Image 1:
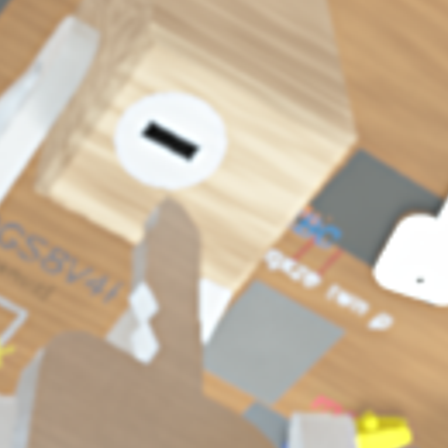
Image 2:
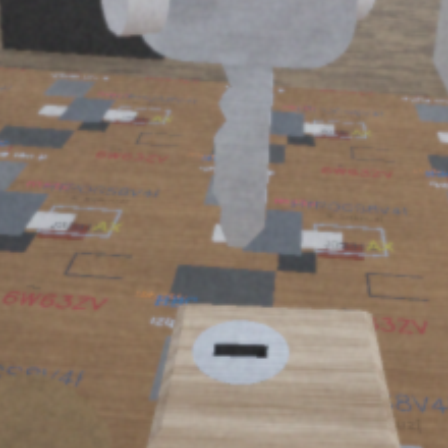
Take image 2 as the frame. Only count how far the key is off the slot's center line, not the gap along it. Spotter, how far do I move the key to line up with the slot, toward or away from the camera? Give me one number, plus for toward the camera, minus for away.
+2.0 mm
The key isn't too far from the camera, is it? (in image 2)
Yes, it is.
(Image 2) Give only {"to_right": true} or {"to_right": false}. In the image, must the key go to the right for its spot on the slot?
{"to_right": true}
